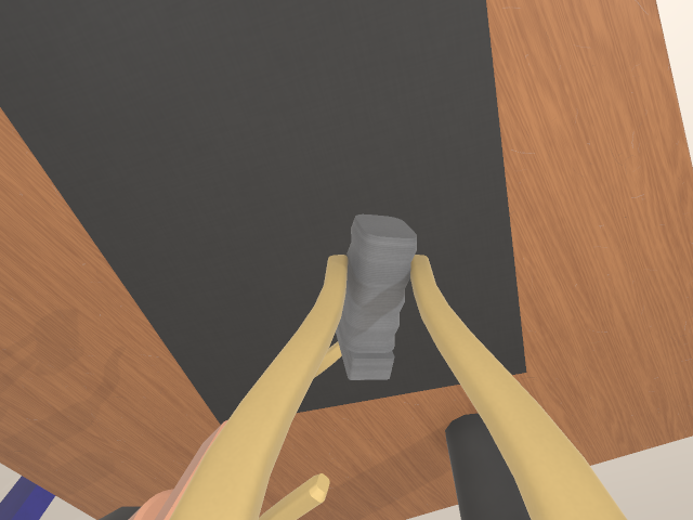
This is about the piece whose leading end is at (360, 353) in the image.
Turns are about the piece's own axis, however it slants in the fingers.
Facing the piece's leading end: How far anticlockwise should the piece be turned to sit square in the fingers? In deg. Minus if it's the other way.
13
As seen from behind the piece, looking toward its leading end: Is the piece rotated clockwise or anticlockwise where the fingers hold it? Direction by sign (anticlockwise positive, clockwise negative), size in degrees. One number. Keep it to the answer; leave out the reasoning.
13
